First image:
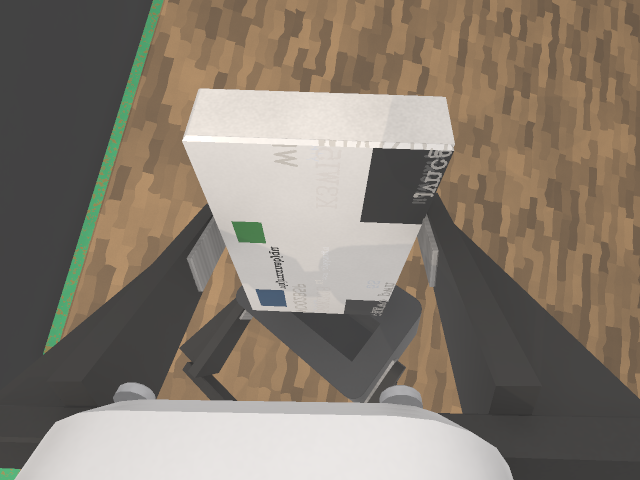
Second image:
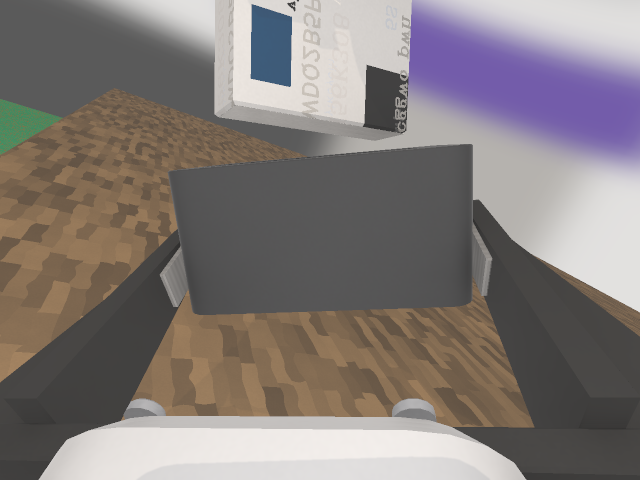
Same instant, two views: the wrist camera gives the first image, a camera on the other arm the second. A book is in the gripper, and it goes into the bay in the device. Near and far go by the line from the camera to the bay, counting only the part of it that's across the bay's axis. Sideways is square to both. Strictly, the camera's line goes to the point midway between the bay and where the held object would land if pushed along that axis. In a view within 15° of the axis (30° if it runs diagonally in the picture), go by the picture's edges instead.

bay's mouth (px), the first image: (314, 302)
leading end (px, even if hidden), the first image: (318, 295)
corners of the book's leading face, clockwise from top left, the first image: (258, 278), (379, 283), (380, 314), (254, 308)
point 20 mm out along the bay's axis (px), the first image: (305, 287)
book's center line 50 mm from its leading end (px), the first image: (318, 237)
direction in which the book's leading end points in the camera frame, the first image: [-0.01, 0.51, 0.86]
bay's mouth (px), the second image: (310, 157)
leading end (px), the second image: (316, 125)
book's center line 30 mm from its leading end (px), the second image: (319, 19)
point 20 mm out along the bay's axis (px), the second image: (303, 85)
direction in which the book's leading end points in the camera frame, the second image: [-0.03, 1.00, 0.08]
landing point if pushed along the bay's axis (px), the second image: (319, 156)
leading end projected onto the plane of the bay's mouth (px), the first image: (321, 301)
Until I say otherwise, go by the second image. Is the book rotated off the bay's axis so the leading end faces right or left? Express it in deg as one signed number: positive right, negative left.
-7
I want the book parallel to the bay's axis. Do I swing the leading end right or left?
right
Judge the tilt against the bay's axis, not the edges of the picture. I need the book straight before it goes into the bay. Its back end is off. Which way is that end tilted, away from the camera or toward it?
Away from the camera.
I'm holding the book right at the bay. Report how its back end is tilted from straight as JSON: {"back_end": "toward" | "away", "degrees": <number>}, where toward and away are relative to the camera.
{"back_end": "away", "degrees": 9}
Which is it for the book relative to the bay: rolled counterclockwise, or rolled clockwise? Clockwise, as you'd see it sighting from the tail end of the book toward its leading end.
counterclockwise
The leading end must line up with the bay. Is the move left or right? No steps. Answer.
left
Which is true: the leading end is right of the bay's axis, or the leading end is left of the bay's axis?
right
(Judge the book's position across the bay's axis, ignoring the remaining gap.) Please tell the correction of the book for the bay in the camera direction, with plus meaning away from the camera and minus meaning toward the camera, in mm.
-1.8 mm
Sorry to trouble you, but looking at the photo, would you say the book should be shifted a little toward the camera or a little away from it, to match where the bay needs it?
toward
